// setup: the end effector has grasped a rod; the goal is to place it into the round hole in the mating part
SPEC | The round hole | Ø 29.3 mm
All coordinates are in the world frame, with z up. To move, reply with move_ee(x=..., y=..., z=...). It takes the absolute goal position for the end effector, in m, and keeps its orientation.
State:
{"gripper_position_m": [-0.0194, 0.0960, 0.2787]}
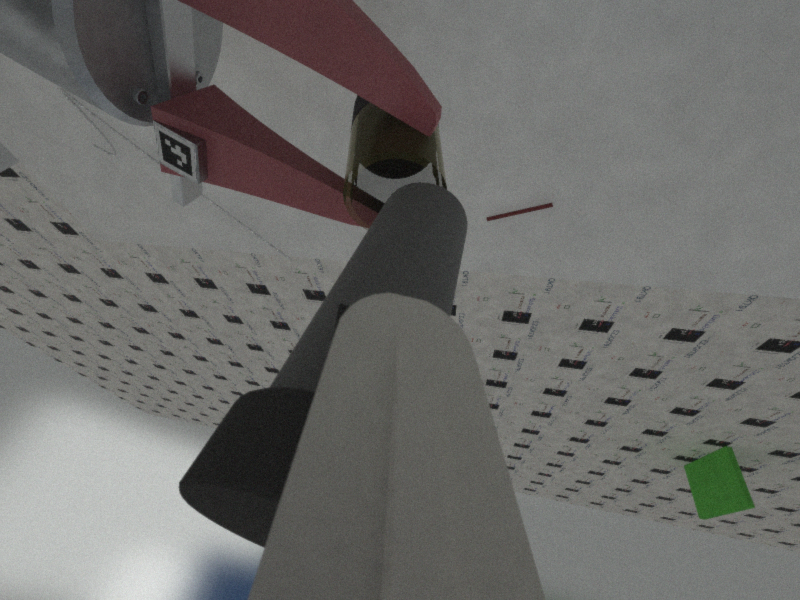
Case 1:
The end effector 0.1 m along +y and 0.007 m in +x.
move_ee(x=-0.0124, y=0.1960, z=0.2787)
